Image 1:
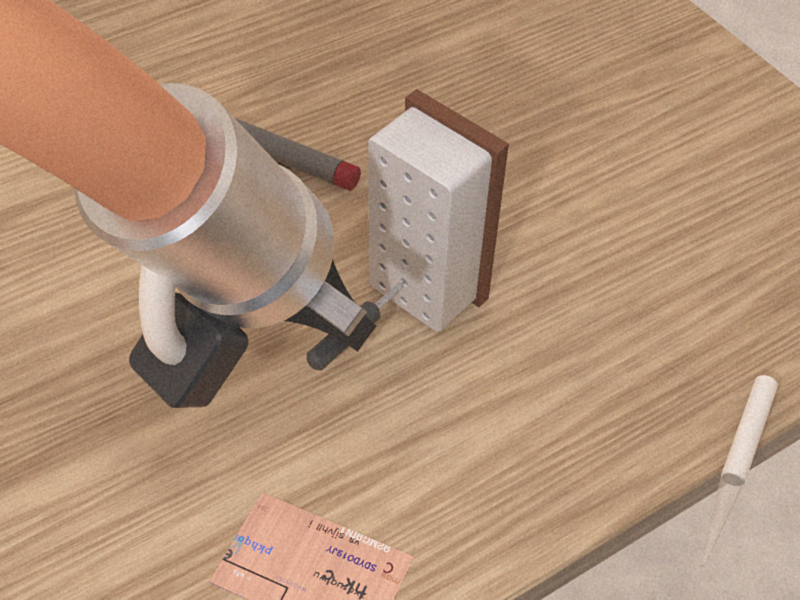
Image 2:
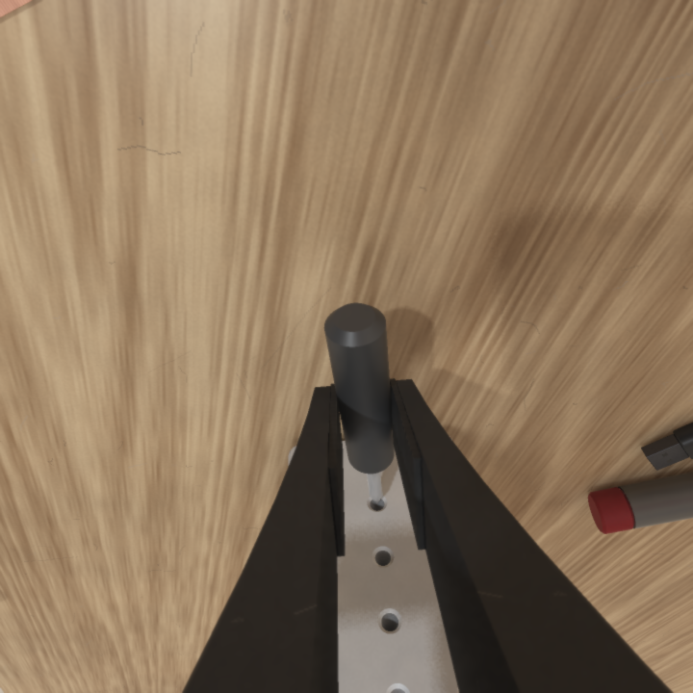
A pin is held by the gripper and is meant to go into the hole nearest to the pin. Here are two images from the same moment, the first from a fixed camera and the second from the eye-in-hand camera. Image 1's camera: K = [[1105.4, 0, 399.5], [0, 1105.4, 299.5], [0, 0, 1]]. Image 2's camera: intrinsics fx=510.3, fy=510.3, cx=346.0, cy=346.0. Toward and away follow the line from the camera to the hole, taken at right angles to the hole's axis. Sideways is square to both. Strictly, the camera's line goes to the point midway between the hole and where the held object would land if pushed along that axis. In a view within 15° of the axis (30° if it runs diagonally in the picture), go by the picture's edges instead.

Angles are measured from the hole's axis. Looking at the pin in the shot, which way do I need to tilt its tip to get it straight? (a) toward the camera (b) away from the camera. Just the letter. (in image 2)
a
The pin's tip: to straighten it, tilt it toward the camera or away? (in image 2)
Toward, by 3°.
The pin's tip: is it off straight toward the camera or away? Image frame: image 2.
Away, by 3°.
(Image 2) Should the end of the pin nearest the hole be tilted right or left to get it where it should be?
left
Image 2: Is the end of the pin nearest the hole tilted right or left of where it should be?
right
